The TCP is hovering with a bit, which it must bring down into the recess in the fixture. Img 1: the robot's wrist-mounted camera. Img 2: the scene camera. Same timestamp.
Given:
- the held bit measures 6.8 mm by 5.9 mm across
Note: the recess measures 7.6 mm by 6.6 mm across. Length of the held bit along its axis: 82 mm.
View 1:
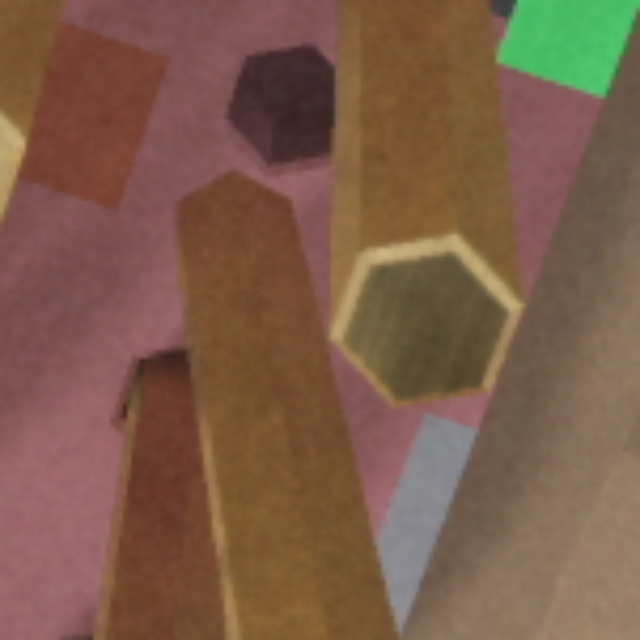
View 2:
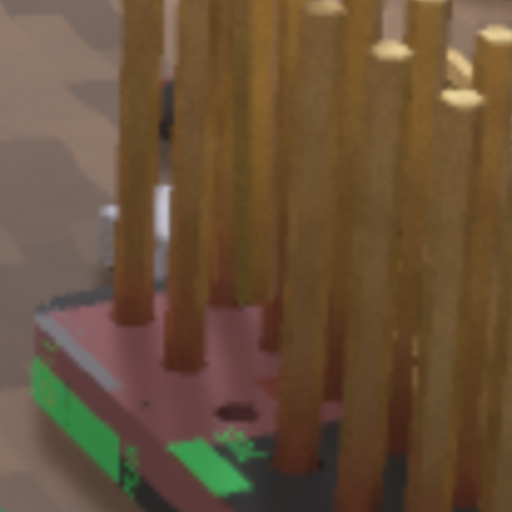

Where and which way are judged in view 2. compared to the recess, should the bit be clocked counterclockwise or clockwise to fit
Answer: clockwise
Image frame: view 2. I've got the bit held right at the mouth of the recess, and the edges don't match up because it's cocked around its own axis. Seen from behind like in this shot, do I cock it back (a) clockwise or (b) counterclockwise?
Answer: a
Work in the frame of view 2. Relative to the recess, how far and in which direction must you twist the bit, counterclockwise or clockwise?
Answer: Twist it 19° clockwise.
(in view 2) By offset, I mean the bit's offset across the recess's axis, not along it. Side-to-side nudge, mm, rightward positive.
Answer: -1.8 mm
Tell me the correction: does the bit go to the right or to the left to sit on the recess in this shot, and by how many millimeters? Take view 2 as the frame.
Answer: To the left, 1.8 millimeters
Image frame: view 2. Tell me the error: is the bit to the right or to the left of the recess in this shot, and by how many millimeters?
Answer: To the right, 1.8 millimeters
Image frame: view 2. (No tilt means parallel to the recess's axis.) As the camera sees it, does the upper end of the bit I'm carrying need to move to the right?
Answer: Yes
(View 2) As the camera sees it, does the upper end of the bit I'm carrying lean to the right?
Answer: No
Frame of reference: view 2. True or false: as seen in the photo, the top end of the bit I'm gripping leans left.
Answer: True
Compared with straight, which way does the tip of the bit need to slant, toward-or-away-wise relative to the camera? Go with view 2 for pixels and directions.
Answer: Toward the camera
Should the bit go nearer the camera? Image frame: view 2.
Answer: Yes
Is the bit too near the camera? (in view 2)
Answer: No
